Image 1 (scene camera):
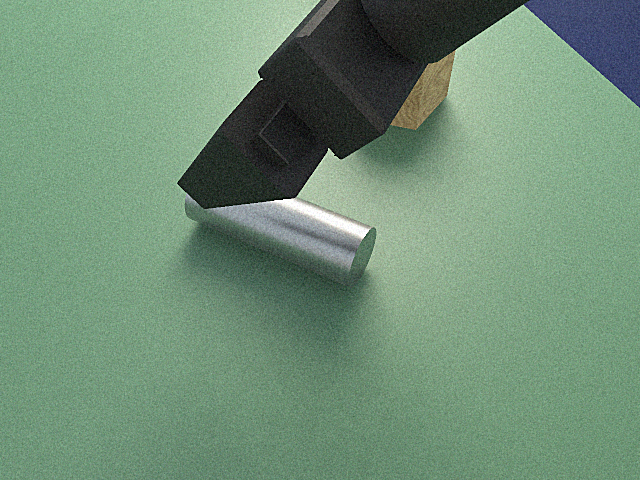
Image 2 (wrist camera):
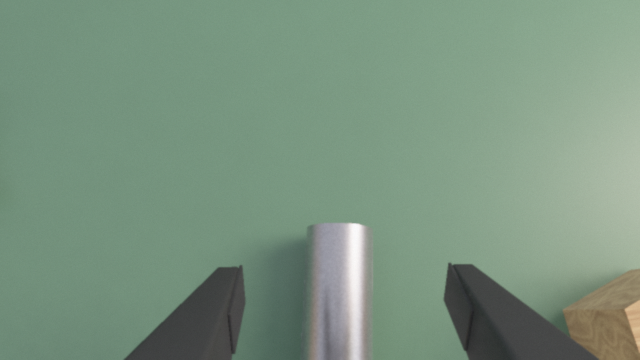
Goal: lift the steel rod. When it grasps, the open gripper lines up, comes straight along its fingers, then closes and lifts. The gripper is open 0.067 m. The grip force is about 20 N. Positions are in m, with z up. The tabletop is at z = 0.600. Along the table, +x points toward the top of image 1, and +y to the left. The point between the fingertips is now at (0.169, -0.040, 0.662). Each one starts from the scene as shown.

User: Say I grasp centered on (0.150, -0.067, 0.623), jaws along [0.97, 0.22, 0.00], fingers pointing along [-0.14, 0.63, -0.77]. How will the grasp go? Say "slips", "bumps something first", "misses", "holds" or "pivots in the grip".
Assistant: slips

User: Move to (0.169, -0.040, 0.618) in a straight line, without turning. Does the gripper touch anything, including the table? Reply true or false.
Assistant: false

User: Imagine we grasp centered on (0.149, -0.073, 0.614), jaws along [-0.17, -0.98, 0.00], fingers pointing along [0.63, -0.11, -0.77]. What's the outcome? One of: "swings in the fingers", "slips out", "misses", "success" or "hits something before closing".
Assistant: hits something before closing
